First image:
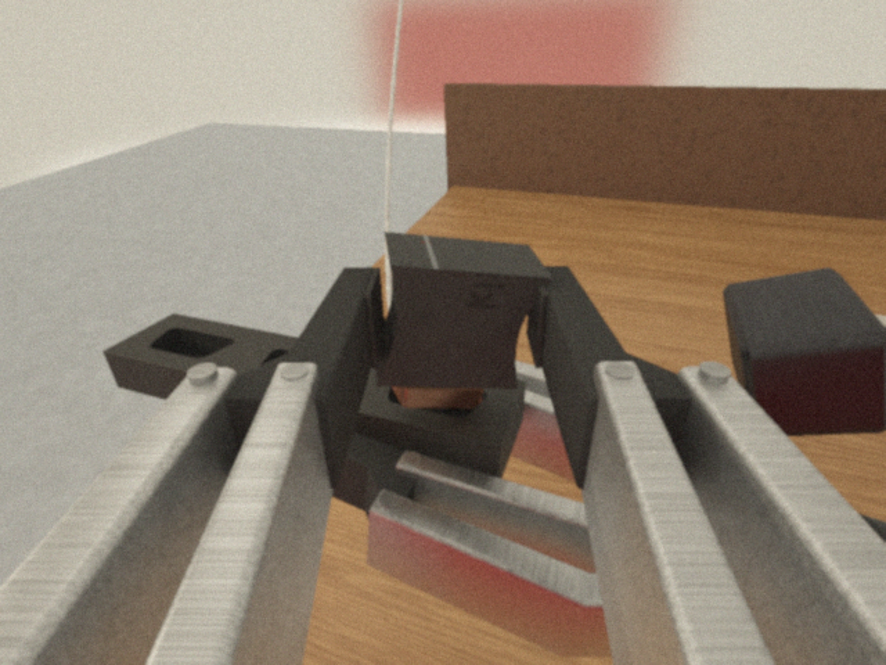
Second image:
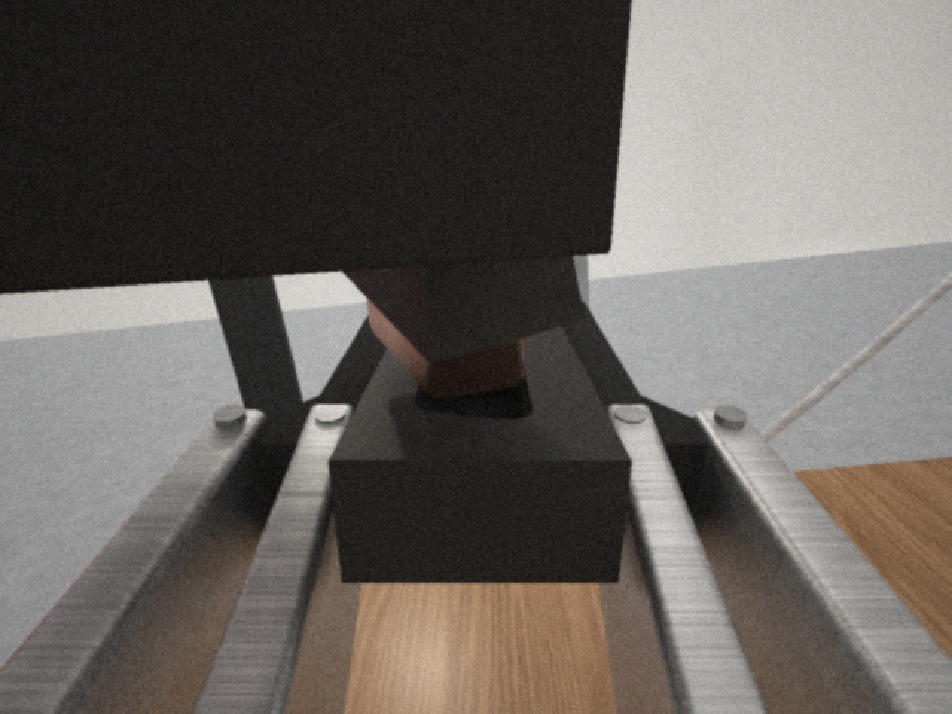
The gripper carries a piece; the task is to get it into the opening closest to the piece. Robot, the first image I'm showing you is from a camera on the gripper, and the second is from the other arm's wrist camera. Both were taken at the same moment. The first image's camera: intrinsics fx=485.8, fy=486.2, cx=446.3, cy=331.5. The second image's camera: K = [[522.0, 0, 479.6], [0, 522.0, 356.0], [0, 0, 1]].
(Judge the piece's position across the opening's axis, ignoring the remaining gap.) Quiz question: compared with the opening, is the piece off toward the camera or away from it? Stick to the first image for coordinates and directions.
Toward it
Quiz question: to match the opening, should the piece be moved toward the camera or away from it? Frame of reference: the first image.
Away from it
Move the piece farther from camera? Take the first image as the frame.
Yes
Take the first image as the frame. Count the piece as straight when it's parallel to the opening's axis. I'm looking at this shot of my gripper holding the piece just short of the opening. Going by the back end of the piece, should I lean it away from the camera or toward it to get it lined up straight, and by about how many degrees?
Away from the camera, 4°
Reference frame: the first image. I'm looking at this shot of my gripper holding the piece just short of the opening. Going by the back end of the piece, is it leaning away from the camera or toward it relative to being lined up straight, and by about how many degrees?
Toward the camera, 4°
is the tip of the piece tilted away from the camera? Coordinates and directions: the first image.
yes
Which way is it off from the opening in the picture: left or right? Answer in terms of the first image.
Right
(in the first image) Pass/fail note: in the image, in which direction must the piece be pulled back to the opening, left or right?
Left
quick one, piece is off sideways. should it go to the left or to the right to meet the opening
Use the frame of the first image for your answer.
to the left
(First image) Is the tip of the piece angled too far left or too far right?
Too far left
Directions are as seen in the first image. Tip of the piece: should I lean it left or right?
Right.
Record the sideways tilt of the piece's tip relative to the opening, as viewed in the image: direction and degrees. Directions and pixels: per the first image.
Left, 10°
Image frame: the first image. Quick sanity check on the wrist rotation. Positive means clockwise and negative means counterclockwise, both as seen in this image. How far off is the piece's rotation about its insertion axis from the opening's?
-30°
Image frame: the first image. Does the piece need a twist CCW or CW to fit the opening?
It needs a 30° twist CW.
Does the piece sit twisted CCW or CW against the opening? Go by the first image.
It sits twisted 30° CCW.
